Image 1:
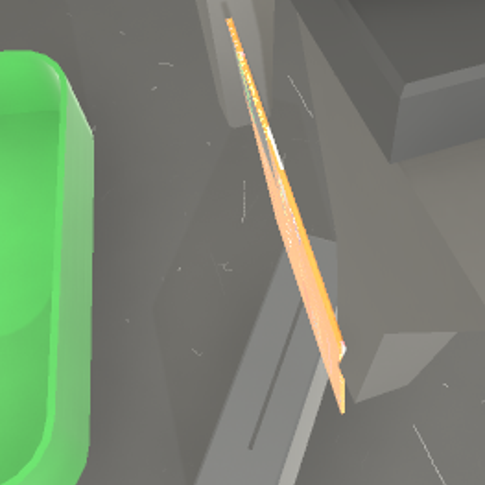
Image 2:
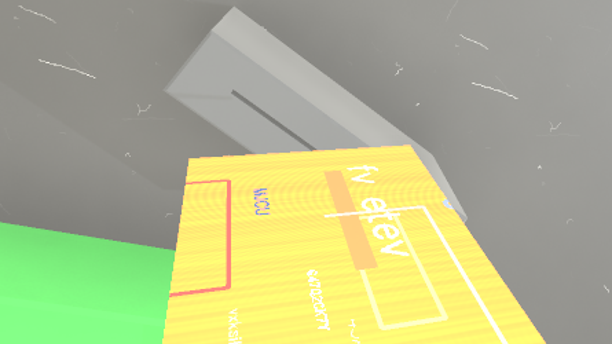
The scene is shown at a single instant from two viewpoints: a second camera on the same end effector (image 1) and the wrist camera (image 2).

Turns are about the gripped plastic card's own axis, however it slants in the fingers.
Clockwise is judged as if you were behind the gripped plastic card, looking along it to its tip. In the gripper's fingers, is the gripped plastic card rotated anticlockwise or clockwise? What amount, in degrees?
4.5° clockwise

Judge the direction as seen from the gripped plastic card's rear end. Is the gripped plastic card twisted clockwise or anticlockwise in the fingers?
Clockwise

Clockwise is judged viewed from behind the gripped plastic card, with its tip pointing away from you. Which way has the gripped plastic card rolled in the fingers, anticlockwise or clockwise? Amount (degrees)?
4.5° clockwise
